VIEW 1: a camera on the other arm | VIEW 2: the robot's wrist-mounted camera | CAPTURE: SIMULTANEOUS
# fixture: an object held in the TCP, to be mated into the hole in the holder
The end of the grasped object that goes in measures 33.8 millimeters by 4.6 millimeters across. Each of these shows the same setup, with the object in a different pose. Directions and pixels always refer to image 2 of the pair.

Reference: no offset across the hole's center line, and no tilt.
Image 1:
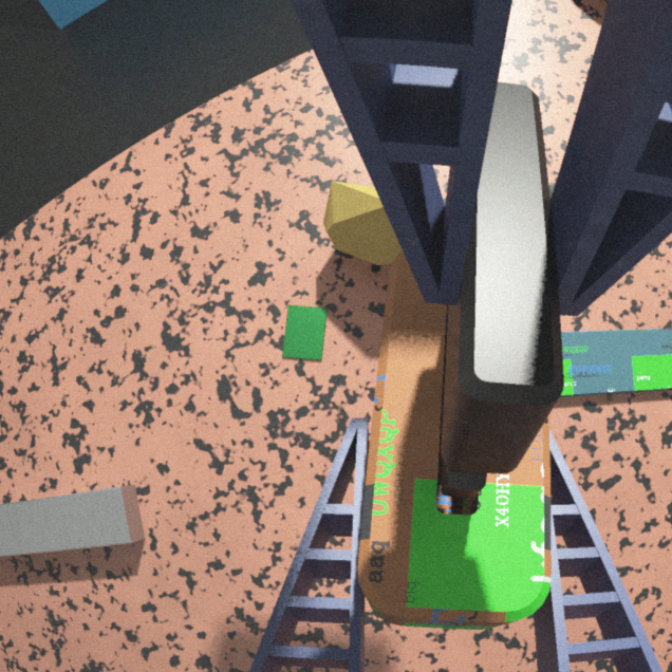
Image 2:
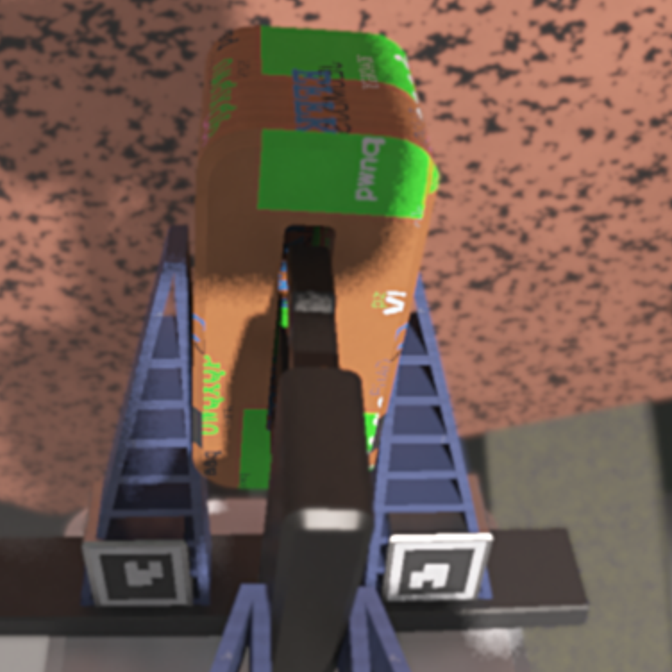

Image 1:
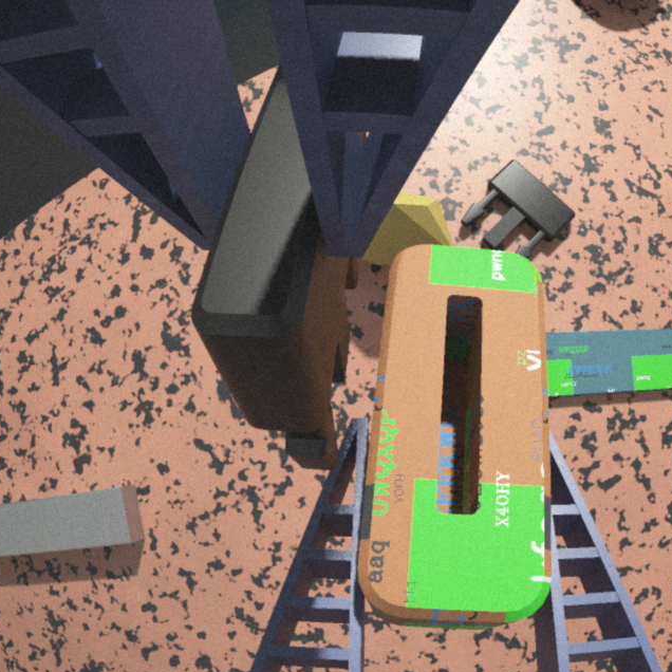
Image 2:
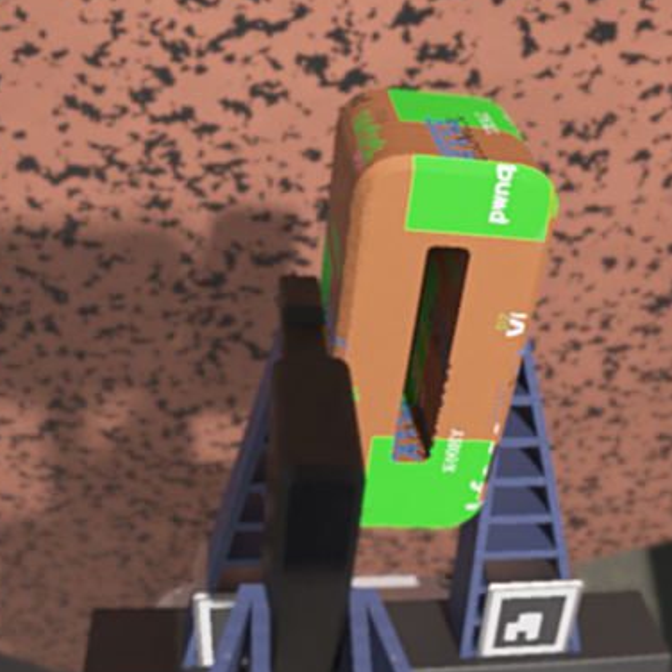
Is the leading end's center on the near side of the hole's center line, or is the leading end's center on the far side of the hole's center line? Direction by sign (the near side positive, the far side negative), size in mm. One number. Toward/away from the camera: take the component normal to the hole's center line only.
5
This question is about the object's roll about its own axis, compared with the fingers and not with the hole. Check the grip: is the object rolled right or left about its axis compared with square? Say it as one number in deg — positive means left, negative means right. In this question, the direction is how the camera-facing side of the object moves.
1
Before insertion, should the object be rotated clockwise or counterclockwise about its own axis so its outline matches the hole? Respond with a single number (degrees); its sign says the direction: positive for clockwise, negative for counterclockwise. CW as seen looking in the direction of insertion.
1
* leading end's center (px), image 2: [292, 381]
